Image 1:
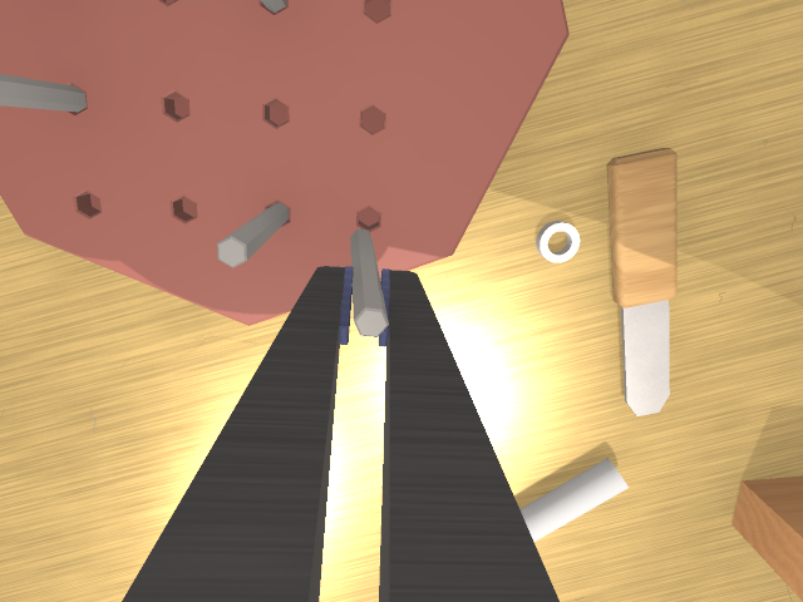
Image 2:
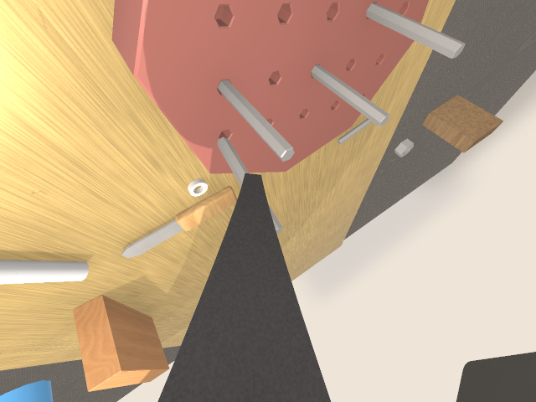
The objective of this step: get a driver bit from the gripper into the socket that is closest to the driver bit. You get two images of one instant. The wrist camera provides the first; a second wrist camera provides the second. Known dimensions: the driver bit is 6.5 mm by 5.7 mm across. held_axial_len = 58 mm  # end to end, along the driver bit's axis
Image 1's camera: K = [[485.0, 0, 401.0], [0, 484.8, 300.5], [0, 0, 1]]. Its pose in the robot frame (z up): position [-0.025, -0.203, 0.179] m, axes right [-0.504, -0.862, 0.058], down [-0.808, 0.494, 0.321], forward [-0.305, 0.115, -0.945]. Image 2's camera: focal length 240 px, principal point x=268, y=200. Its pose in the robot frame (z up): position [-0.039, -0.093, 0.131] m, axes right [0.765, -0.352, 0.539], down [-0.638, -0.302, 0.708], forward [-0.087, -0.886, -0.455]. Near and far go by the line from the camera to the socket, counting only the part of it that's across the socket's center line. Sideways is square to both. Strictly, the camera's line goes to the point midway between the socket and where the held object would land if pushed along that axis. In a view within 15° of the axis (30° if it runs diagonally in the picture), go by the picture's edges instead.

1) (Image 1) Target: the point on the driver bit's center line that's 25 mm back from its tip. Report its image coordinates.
x=364, y=266
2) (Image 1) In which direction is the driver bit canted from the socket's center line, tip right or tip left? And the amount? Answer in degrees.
3 deg left
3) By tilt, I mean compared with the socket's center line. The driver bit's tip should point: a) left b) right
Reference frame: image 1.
b
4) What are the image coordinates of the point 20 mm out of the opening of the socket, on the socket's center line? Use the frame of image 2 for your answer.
x=243, y=158
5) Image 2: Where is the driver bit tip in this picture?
x=222, y=141
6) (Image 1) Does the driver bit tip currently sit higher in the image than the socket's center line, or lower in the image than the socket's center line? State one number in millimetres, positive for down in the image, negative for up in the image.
5
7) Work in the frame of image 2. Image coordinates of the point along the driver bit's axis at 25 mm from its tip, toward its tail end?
x=242, y=175
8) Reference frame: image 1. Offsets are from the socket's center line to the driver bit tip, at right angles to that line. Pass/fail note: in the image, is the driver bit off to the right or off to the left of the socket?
Off to the left
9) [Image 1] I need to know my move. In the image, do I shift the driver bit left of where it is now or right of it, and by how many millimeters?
Right of it, 2 mm
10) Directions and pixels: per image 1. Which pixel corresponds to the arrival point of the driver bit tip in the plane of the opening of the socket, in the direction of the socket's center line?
x=361, y=234
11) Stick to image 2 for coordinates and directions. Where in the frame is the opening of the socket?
x=225, y=135
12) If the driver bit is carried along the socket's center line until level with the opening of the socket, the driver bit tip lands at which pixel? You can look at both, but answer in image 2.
x=217, y=134
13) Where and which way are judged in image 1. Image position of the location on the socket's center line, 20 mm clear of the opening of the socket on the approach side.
x=368, y=231
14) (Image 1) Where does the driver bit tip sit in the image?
x=361, y=238
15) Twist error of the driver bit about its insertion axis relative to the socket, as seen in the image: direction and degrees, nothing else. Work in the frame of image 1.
counterclockwise 23°
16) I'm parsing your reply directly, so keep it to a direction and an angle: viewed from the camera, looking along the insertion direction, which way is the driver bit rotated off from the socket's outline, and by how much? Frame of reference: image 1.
counterclockwise 23°
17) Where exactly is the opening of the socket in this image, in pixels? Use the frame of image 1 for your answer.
x=369, y=218
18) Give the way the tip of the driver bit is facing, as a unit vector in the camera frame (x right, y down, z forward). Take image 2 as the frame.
[-0.47, -0.76, 0.44]
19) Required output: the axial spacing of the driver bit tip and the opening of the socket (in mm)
6
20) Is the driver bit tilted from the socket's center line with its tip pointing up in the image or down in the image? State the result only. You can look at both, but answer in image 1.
up
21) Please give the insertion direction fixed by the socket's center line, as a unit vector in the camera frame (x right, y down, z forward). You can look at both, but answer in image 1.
[-0.06, -0.32, 0.95]
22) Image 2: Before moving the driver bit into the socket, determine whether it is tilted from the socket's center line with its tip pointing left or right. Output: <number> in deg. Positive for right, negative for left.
5
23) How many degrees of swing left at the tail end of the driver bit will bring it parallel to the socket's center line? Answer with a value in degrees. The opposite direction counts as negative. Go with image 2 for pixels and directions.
-5
